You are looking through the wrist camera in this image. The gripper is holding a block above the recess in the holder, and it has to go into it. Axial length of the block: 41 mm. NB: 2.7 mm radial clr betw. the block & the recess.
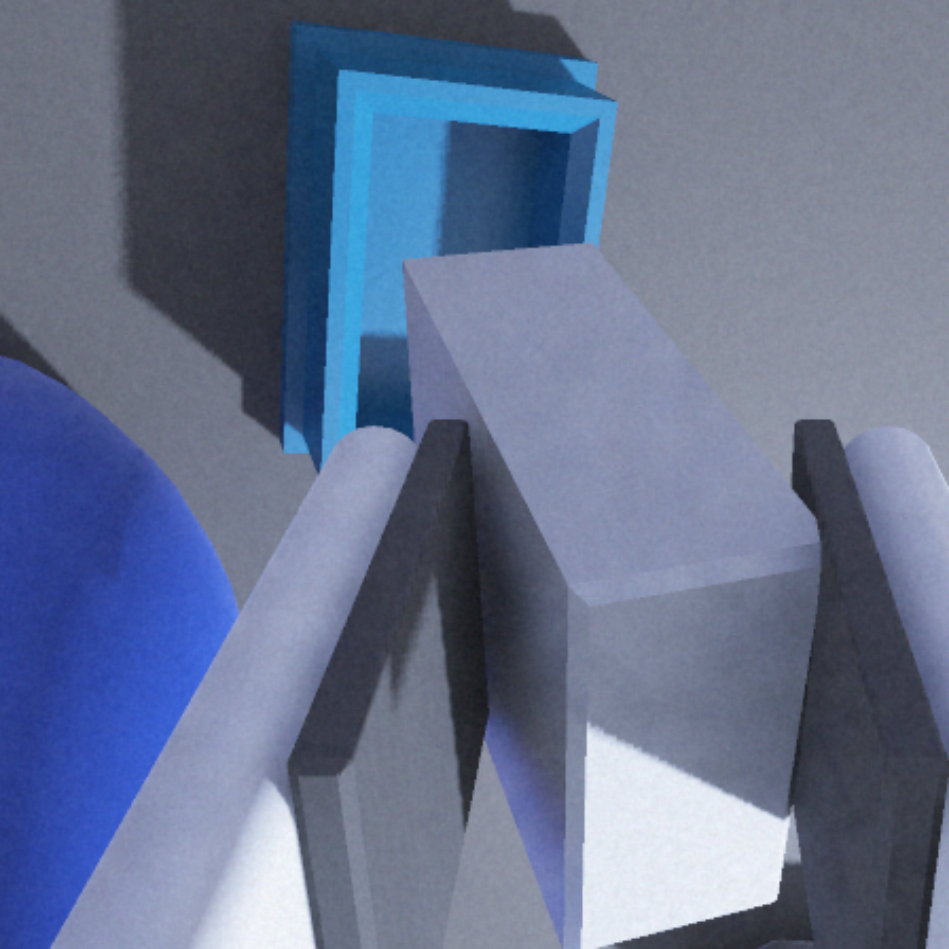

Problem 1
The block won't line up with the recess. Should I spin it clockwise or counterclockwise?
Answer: Spin it 9° clockwise.
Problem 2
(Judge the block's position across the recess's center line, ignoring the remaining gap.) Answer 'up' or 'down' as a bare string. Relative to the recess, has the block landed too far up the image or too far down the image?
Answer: up
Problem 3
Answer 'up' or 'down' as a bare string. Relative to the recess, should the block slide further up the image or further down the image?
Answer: down
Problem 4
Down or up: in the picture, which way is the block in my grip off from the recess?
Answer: up
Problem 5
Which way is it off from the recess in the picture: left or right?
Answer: Left
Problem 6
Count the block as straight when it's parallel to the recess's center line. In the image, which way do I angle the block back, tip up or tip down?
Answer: Tip down
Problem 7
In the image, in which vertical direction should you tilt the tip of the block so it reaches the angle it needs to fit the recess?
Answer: Down
